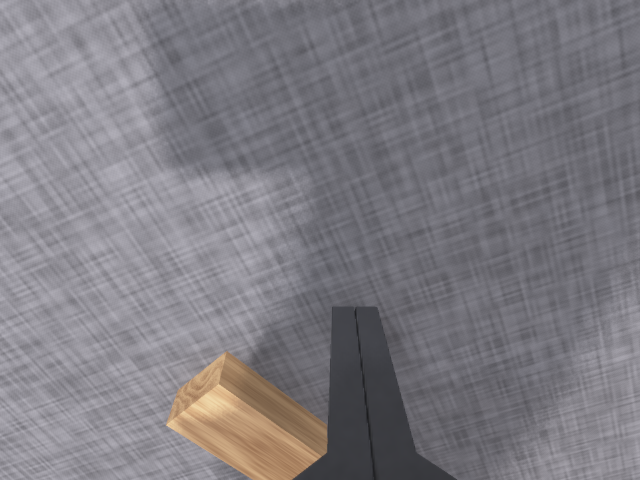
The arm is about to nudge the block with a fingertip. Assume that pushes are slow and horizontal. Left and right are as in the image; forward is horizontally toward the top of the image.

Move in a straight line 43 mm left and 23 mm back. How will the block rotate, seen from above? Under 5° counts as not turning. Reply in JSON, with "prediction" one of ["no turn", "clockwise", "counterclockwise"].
{"prediction": "counterclockwise"}
